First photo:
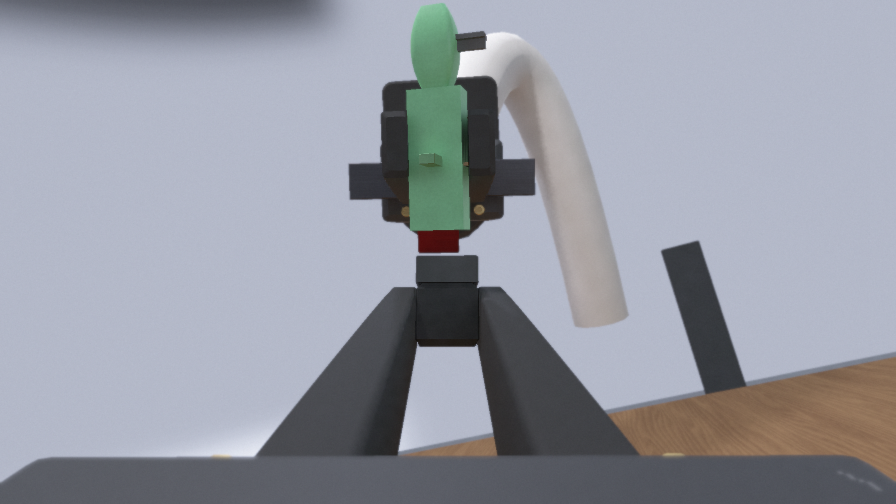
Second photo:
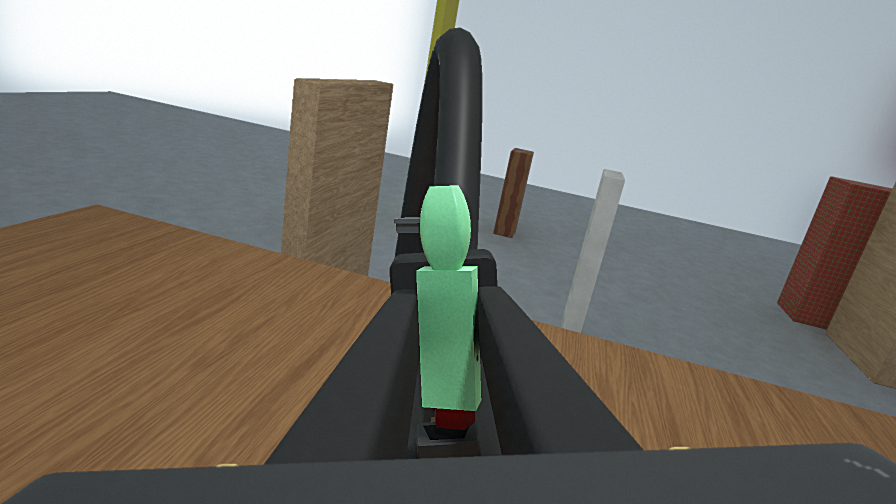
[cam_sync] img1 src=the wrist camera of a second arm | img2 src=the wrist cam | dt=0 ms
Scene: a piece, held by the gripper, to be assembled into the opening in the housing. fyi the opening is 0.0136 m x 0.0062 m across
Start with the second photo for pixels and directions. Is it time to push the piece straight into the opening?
No. Tilt the piece's rear end 15° towards the camera, pivoting on its tip. Twist it 15° counterclockwise, as seen from its rear end. Move the piece 1.7 mm left and 0.7 mm towards the camera. Then guide it straight in.
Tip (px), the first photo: (440, 252)
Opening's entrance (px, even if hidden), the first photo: (447, 258)
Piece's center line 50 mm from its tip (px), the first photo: (436, 68)
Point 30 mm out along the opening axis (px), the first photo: (446, 156)
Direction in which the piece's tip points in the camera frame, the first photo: [0.02, 1.00, 0.05]
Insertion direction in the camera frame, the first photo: [0.00, 0.98, -0.21]
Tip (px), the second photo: (452, 425)
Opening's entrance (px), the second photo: (447, 431)
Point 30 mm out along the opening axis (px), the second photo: (440, 337)
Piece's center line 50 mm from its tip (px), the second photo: (446, 246)
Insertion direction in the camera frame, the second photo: [0.05, 0.93, 0.37]
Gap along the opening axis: 1.4 mm
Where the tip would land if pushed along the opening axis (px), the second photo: (453, 429)
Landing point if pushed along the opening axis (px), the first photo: (440, 257)
